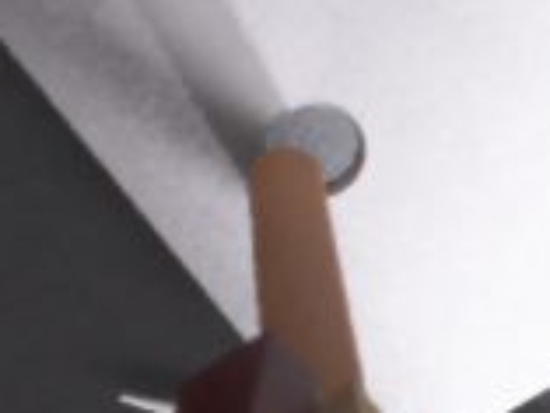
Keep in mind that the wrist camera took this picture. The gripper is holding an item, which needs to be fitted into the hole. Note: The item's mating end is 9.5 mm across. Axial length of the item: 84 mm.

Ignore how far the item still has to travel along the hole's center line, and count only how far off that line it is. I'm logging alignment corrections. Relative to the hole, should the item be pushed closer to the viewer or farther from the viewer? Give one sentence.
It should be pushed closer to the viewer.

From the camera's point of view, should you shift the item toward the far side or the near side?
The near side

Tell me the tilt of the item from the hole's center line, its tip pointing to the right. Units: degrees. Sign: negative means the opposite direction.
-1

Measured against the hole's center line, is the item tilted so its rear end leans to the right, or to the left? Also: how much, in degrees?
1° right

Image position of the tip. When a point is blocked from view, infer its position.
[284, 179]

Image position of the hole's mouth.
[312, 150]

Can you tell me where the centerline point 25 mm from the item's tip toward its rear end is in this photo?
[297, 264]

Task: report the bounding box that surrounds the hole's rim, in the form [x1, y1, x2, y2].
[266, 108, 358, 192]

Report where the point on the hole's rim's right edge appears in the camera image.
[358, 147]

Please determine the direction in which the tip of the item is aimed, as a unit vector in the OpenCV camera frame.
[-0.21, -0.43, 0.88]

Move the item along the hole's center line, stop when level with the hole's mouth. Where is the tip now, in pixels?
[284, 179]

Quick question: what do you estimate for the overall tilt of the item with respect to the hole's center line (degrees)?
2
